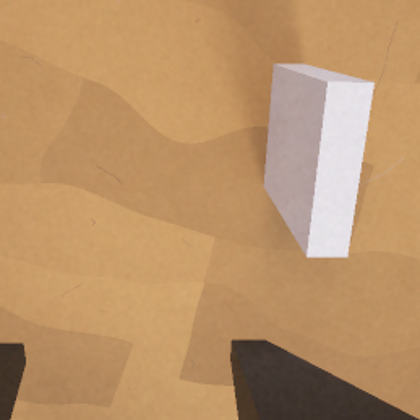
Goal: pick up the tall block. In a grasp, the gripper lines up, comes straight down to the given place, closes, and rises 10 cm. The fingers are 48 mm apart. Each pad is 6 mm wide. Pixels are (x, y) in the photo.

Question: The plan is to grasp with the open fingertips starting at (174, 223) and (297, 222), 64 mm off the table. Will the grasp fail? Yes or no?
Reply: Yes
